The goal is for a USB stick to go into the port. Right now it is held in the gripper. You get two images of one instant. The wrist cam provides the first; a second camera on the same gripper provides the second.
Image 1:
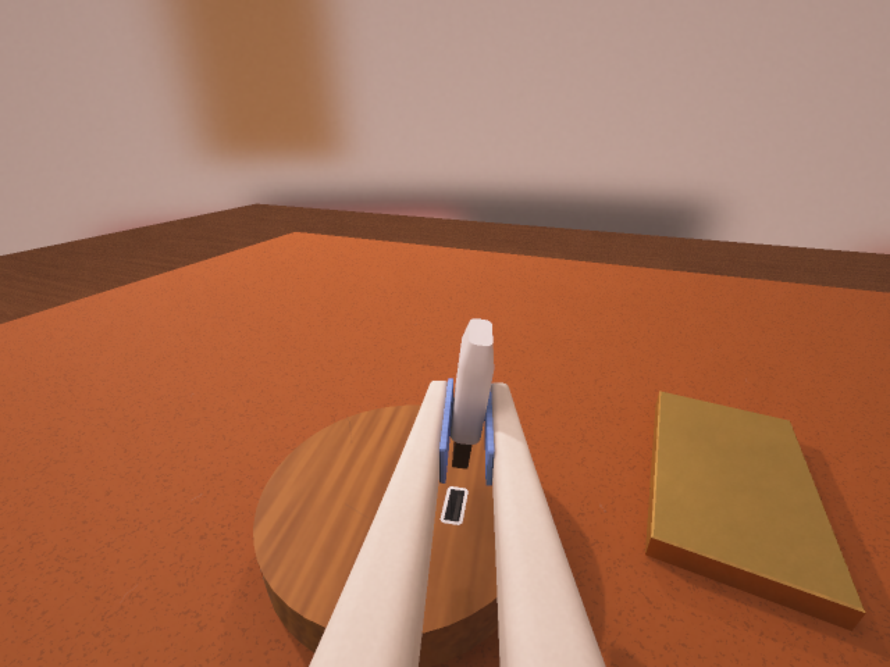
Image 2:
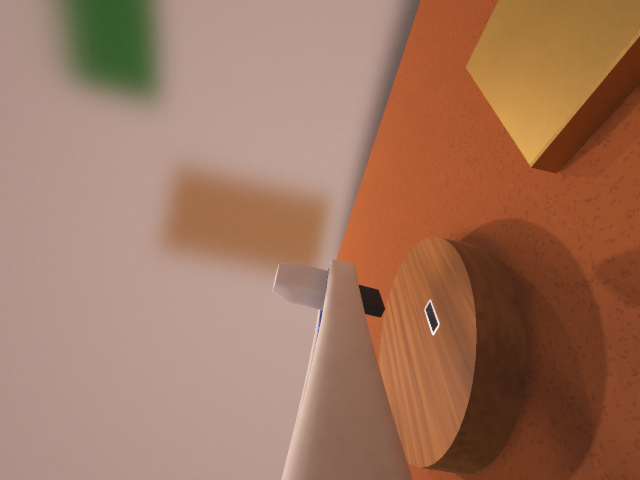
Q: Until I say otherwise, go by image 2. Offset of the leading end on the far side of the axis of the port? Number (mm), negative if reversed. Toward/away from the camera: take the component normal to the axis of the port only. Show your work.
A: Image 2: leading end at (379, 303), port at (431, 316)
Image 1: leading end at (460, 452), port at (454, 504)
Let g be the gap along the axis, d the offset away from image 2's camera, and s the offset downward in image 2
s ≈ -1.3 mm
In image 2 it looks 18.9 mm out along the axis: 0.9 g + 0.43 d = 18.9
In image 1 it looks 1.5 mm across the axis (right is positive): -0.53 d - 0.85 s = 1.5
Solving: g = 21.4 mm, d = -0.7 mm
So: -0.7

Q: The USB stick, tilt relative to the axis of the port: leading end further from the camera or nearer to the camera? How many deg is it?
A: Further, 6°

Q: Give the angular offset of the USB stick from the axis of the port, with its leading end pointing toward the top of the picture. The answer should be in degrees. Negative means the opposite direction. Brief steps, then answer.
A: Leading end at (379, 303)
30 mm back along its center line: (304, 284)
If it were straight, that would be at (302, 288)
The difference has a component of 4.2 px toward the top of the picture
At about 2.74 px/mm, that's 4.2 / 2.74 = 1.5 mm
Its rear end leans asin(1.5 / 30) = 3° that way, so its leading end points toward the bottom of the picture
So: -3

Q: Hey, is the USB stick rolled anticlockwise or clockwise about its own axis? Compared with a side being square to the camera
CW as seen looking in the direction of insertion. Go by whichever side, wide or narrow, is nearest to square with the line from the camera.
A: Clockwise

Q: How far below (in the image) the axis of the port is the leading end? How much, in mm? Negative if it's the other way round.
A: -1.3

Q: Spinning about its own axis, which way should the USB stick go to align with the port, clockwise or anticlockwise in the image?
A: It should go clockwise.

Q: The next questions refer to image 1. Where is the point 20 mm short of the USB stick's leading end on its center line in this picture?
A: (469, 398)

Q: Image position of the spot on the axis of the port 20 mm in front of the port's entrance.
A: (455, 456)

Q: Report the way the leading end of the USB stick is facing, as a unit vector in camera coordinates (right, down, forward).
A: [-0.11, 0.85, 0.52]

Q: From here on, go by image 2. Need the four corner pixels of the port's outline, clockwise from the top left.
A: (430, 301), (438, 324), (433, 332), (425, 309)

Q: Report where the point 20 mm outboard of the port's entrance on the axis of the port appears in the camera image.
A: (382, 307)

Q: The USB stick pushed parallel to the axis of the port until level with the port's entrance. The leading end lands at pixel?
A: (433, 313)

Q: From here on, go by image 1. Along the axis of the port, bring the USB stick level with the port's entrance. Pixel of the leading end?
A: (459, 505)

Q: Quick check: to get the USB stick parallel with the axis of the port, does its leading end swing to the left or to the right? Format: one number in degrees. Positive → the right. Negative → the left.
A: 6

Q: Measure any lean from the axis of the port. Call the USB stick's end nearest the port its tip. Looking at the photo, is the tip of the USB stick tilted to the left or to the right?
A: To the left.
